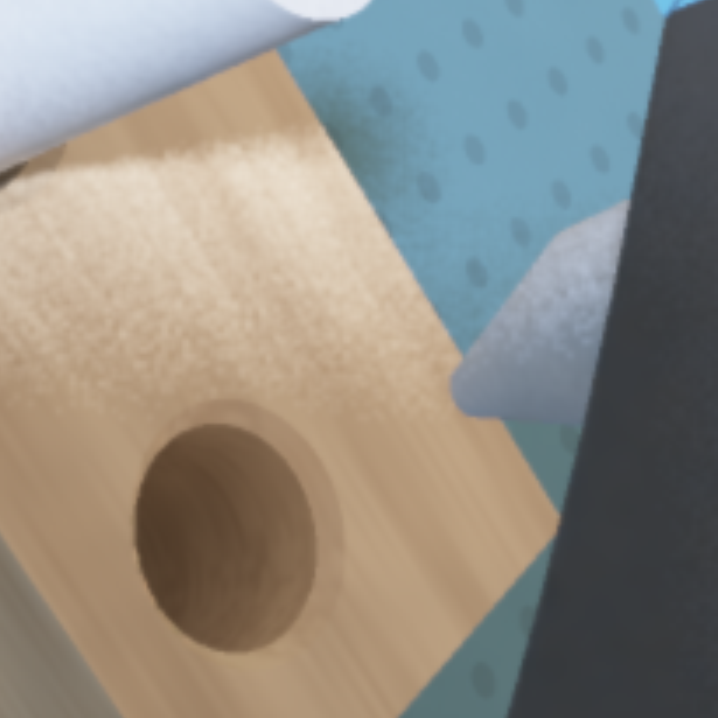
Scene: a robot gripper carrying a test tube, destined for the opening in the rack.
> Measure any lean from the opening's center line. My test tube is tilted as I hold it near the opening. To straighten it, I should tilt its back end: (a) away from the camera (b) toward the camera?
b

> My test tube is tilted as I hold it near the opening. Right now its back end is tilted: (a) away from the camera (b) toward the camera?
a

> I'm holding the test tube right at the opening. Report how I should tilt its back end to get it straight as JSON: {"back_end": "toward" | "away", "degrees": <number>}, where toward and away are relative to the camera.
{"back_end": "toward", "degrees": 6}

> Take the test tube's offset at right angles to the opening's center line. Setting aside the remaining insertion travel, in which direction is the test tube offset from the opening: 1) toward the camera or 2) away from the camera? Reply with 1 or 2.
2

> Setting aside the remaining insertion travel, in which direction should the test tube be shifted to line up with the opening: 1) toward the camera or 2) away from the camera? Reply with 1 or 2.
1

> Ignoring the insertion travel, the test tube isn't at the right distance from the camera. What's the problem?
It's too far from the camera.

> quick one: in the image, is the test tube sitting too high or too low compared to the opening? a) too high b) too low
a

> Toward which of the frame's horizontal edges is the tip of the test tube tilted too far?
Toward the bottom edge

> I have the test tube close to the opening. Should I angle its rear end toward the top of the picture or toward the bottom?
Bottom

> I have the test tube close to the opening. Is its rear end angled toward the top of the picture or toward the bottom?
Top
